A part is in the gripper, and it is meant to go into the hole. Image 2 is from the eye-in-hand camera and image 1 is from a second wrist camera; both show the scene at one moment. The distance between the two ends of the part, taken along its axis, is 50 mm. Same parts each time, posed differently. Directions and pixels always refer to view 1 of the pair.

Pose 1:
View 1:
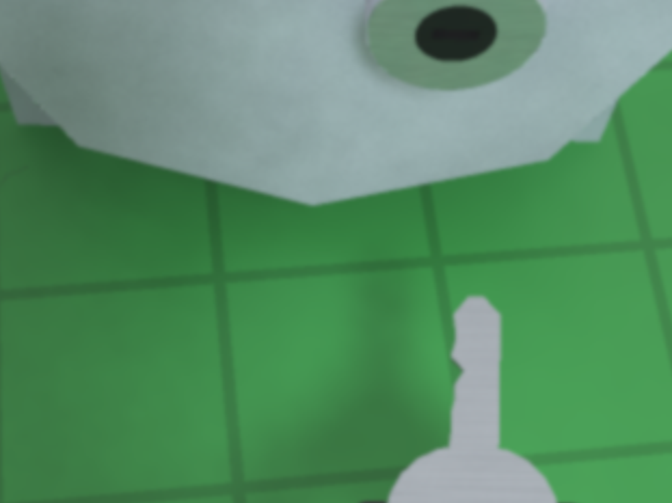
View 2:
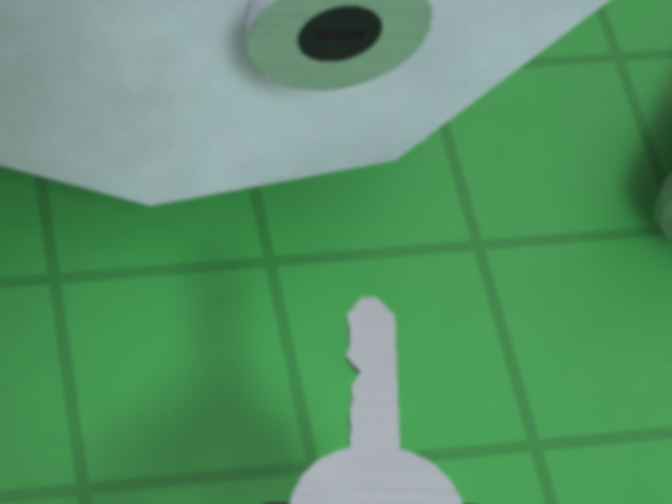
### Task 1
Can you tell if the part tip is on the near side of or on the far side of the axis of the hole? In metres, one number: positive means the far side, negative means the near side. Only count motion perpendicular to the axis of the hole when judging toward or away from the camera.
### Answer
0.0084
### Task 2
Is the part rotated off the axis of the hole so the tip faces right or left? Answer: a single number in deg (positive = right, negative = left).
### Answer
4
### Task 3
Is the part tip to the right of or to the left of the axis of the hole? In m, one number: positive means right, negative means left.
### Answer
0.0012
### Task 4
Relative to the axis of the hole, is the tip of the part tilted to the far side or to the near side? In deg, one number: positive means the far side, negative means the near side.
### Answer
-5
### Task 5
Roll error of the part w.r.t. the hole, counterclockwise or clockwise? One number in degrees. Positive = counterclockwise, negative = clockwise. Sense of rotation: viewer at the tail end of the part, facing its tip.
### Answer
9
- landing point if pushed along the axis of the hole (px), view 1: (464, 66)

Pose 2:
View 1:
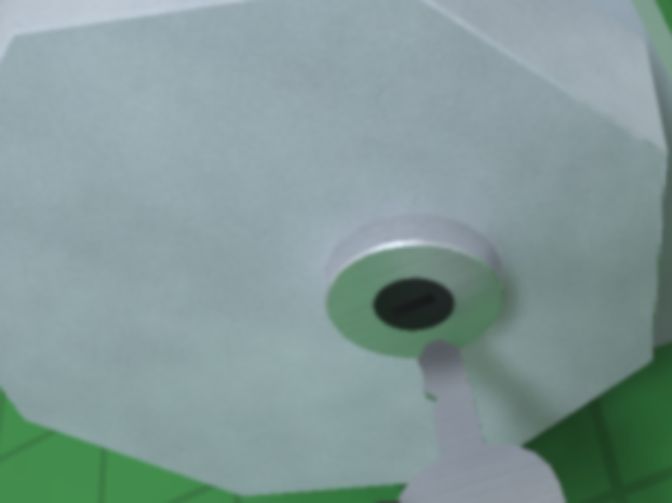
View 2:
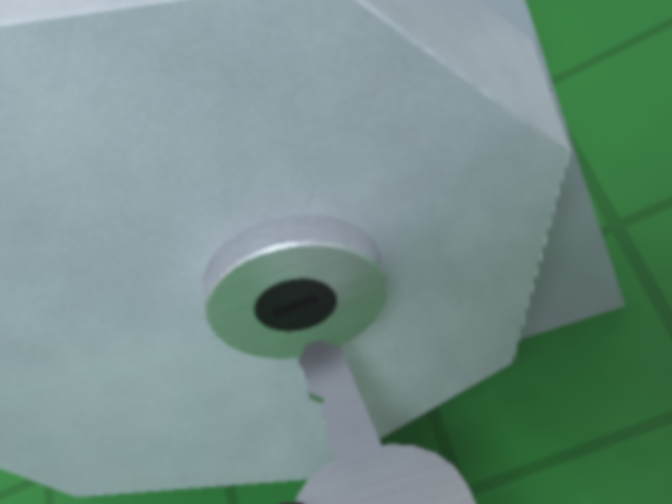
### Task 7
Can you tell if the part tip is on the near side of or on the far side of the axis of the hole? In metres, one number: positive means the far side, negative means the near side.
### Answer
0.0062
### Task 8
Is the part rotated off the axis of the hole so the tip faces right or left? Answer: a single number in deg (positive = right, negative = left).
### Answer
-9
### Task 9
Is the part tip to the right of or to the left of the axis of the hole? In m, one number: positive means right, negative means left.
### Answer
0.0033
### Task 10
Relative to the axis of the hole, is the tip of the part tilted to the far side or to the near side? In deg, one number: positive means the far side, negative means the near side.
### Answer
6
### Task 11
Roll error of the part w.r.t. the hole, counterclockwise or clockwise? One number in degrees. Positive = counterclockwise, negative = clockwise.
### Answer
-14
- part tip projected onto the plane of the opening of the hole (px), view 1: (434, 328)

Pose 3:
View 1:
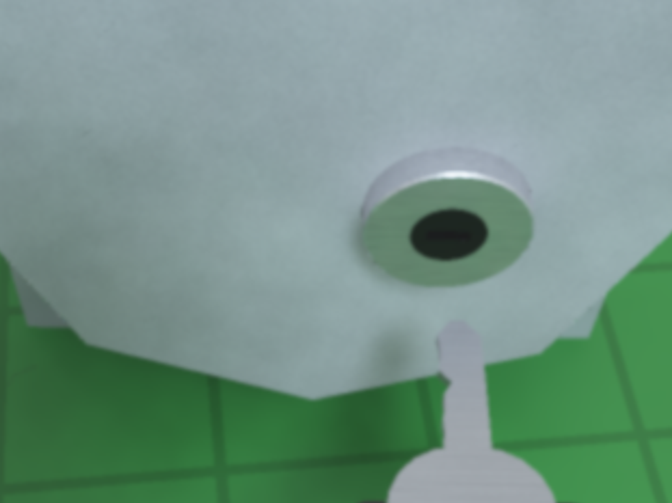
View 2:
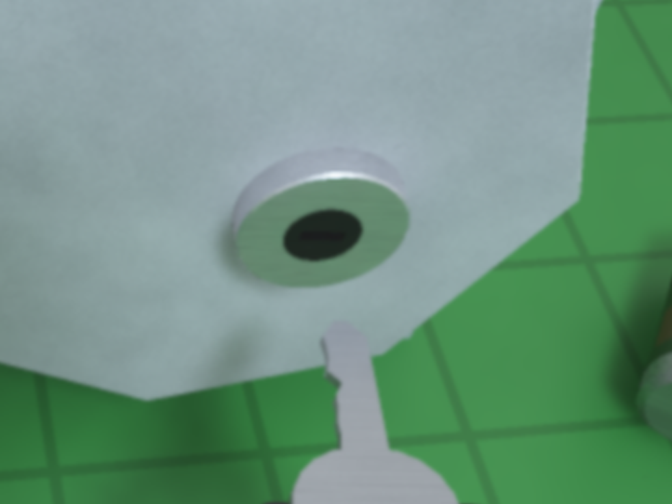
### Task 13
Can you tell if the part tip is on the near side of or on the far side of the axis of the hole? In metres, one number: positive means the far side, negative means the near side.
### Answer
0.0000
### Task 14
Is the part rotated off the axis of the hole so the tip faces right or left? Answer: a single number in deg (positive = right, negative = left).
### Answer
0
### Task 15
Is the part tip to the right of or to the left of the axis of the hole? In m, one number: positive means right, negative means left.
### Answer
0.0000
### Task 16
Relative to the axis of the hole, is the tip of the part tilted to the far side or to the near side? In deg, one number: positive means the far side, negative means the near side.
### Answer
0
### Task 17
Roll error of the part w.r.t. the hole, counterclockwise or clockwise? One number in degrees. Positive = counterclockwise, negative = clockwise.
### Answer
0
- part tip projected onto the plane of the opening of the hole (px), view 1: (448, 235)

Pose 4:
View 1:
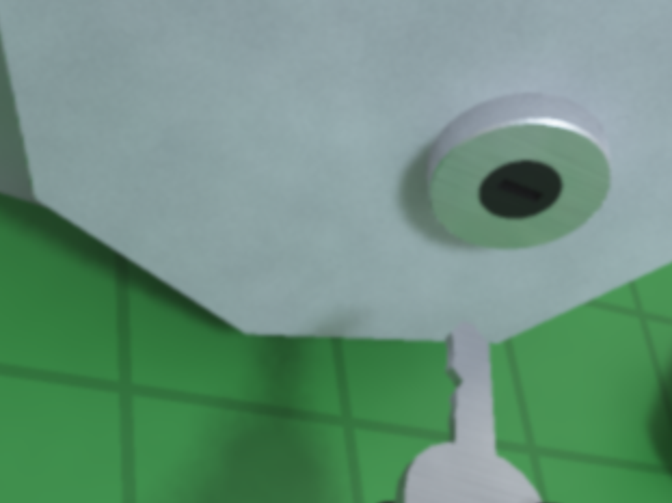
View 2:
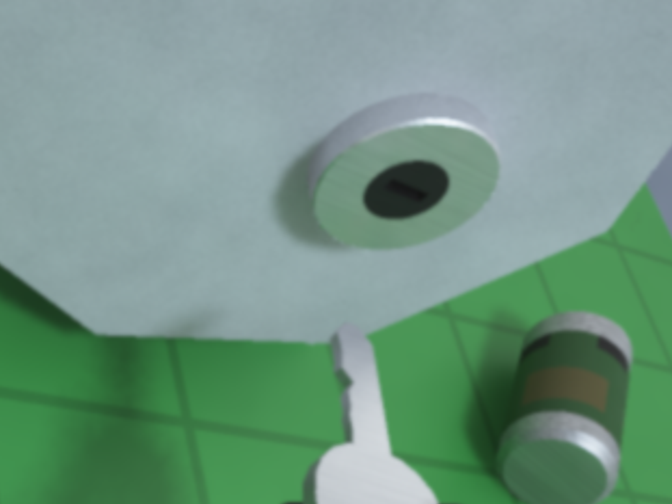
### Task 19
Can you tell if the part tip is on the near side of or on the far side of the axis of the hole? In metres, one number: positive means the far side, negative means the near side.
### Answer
0.0123
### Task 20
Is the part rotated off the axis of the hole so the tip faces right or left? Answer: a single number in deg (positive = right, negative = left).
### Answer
2
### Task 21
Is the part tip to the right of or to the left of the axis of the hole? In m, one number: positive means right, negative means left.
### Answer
-0.0113
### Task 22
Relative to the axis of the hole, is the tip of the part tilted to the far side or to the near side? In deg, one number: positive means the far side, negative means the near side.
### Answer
1
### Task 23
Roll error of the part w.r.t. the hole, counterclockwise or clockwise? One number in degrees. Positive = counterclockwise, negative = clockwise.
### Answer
0
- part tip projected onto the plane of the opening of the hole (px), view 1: (458, 249)
